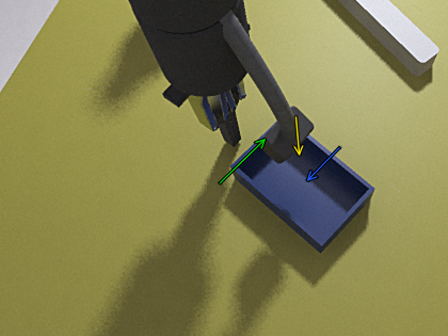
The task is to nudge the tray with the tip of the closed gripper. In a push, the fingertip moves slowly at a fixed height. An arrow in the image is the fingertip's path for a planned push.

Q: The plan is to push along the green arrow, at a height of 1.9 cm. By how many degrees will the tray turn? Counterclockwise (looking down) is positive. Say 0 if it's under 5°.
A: -31
